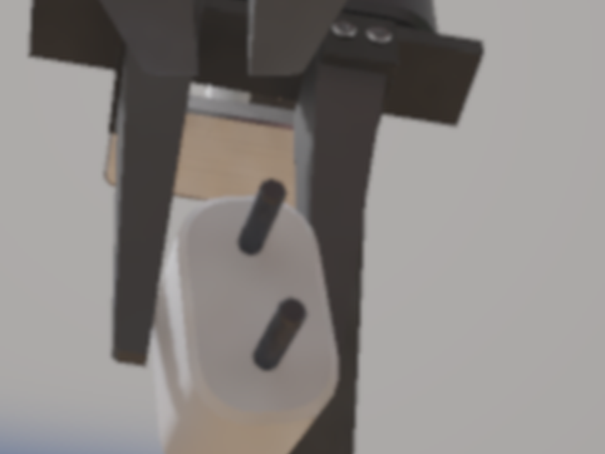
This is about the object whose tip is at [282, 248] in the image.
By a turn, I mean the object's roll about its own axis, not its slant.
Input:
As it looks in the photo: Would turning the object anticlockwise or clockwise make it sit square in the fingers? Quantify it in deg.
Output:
13° clockwise
